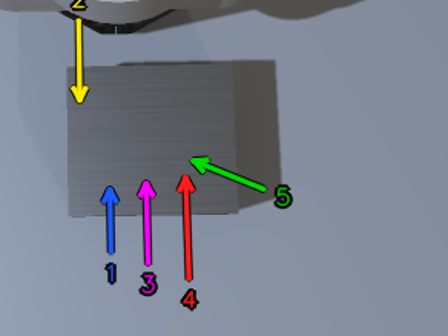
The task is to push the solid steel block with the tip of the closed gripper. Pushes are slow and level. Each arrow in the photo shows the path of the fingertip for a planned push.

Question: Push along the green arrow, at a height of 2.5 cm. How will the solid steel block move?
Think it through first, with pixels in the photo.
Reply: The push goes from [263, 189] to [193, 160].
In the photo, it goes mostly left.
The center of mass is at [149, 143].
The push's line passes through the center of mass.
Pushing left, through the center of mass, slides it with almost no turn.
Answer: It slides along with almost no turn.
